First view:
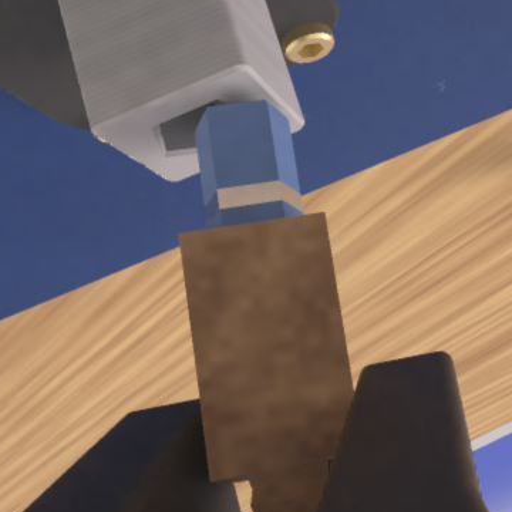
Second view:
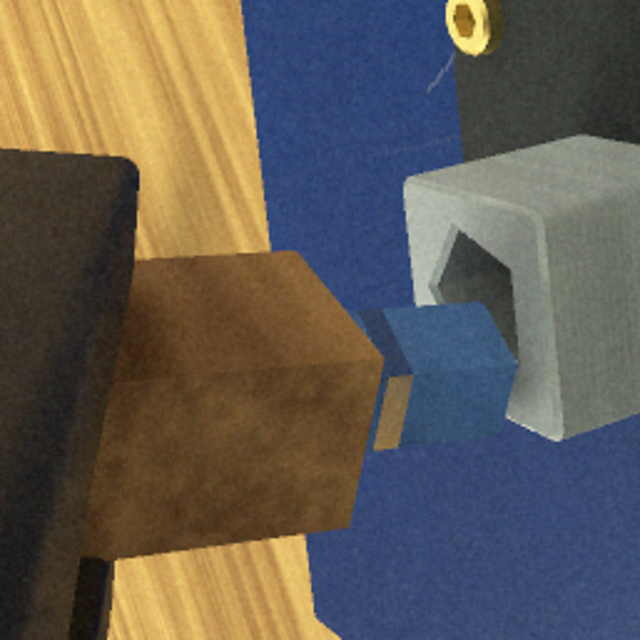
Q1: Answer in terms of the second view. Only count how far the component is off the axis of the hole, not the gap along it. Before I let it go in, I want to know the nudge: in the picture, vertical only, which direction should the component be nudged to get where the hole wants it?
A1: Up
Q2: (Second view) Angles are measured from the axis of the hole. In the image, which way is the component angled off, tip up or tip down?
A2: Tip down
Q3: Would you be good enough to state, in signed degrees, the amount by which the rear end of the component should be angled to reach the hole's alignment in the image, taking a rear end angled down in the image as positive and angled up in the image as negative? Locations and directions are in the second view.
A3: +10°
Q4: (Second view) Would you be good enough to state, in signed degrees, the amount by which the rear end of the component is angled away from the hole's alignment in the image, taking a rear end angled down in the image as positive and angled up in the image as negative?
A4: -10°
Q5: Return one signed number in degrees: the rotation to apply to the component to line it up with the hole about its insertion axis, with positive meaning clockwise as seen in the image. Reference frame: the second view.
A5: -18
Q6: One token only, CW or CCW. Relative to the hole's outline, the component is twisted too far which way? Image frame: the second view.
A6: CW
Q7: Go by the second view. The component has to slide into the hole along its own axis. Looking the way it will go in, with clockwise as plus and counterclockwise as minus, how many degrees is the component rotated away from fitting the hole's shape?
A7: +18°
